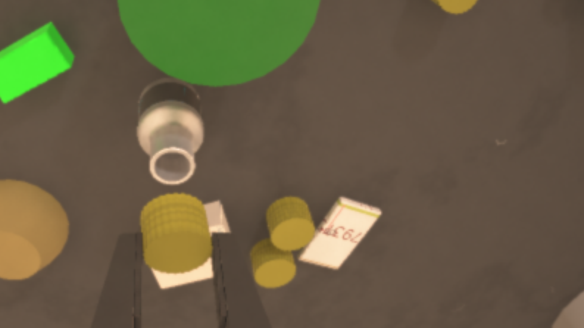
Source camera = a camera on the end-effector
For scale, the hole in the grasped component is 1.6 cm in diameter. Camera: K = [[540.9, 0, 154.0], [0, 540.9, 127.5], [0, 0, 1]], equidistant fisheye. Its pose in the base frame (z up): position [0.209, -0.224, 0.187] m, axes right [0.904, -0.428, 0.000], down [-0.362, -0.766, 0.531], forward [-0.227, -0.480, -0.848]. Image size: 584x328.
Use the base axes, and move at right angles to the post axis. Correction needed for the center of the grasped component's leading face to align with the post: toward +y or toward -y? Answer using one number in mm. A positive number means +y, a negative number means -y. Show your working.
Move to the right ≈ 0.4 mm, along [0.93, -0.38, 0.00]
Move away from the viewer ≈ -4.0 mm, along [-0.38, -0.93, 0.00]
y: 0.4 × -0.38 + -4.0 × -0.93 = 3.6 mm
Answer: 3.6
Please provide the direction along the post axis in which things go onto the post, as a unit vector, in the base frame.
[0.00, 0.00, -1.00]
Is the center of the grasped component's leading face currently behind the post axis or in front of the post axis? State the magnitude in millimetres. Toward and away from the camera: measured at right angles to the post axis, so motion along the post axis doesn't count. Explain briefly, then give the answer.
Leading end at (173, 216), post at (172, 167)
Gap along the axis ≈ 20.0 mm
Pushed straight on, it lands at (171, 176)
Its miss has a component of 9.5 px away from the viewer
Scale that way ≈ 2.4 px/mm
Offset = 9.5 / 2.4 = 4.0 mm
Answer: behind, 4.0 mm
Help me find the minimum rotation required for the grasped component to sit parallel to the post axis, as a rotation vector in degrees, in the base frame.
[-8, -1, 0]
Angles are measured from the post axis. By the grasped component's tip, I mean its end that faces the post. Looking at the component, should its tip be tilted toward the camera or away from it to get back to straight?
away
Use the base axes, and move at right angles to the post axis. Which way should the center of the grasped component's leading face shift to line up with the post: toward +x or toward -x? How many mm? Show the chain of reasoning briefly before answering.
Move to the right ≈ 0.4 mm, along [0.93, -0.38, 0.00]
Move away from the viewer ≈ -4.0 mm, along [-0.38, -0.93, 0.00]
x: 0.4 × 0.93 + -4.0 × -0.38 = 1.9 mm
Answer: +x, 1.9 mm
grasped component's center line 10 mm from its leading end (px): (176, 241)
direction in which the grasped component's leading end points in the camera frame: [-0.08, -0.63, 0.78]
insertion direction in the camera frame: [0.00, -0.53, 0.85]
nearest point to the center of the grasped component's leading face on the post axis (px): (174, 206)
